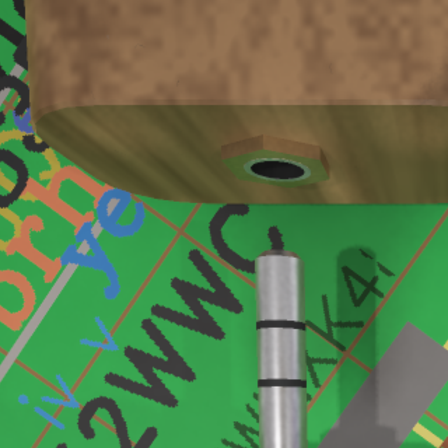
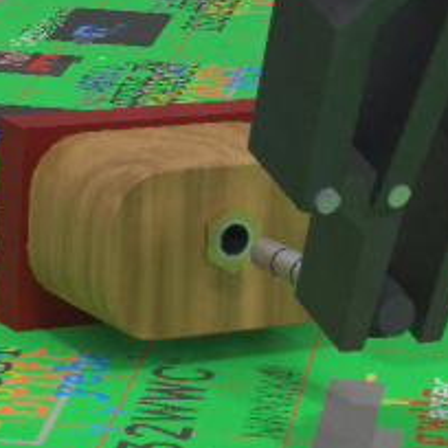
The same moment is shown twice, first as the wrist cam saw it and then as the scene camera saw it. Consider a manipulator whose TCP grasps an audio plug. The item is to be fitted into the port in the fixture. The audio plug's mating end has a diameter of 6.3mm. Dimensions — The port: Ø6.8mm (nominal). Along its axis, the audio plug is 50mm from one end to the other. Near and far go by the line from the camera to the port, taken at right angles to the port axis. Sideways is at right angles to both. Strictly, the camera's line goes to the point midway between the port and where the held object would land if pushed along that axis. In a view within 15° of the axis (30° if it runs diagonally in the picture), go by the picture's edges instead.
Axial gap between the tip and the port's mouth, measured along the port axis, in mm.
11 mm
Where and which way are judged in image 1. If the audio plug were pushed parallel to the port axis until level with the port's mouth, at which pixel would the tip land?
x=277, y=170
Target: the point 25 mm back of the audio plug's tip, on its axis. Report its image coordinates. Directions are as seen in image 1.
x=283, y=444
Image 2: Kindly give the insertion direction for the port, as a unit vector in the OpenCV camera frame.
[-0.53, -0.20, 0.83]
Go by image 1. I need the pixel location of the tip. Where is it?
x=279, y=253
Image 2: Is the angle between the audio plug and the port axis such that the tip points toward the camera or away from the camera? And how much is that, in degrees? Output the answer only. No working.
0°
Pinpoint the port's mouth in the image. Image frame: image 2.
x=234, y=239
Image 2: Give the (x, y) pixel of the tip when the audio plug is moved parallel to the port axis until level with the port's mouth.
x=234, y=239
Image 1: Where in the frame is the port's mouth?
x=277, y=170
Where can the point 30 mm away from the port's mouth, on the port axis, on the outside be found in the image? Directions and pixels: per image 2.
x=311, y=276
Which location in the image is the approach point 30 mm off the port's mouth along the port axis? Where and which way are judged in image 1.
x=282, y=402
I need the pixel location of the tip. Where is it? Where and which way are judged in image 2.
x=261, y=252
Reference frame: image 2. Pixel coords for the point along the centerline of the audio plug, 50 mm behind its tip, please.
x=395, y=315
